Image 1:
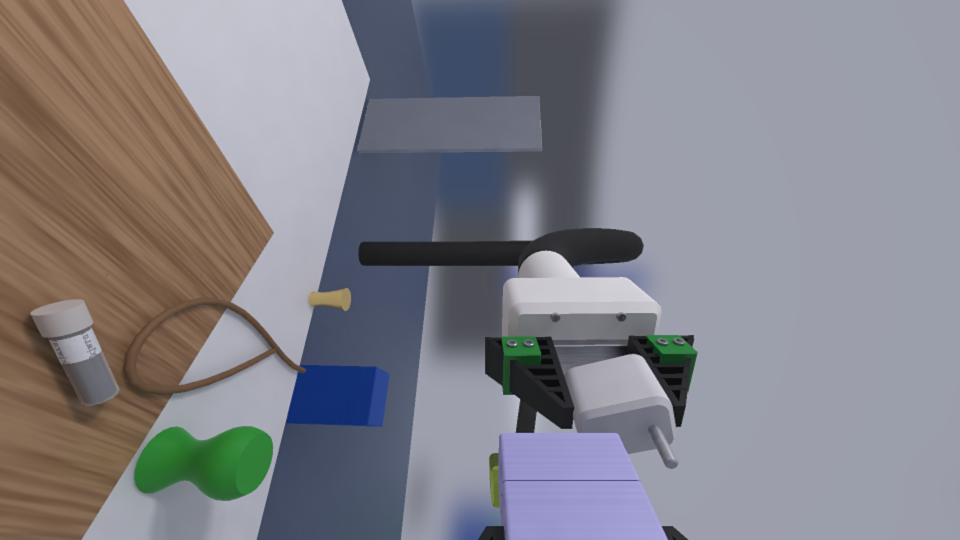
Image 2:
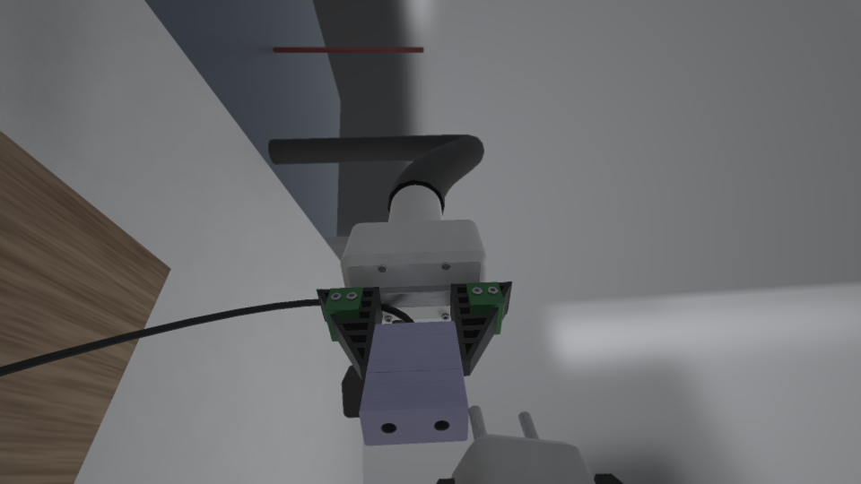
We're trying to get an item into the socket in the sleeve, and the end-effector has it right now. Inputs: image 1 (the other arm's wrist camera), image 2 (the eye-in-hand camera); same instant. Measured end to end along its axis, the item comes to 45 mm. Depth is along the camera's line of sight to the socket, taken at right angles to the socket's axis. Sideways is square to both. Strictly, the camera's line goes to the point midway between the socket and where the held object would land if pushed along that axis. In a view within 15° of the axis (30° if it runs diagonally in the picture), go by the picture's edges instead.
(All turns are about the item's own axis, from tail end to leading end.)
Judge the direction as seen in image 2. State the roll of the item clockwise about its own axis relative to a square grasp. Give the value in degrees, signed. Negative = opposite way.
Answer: 19
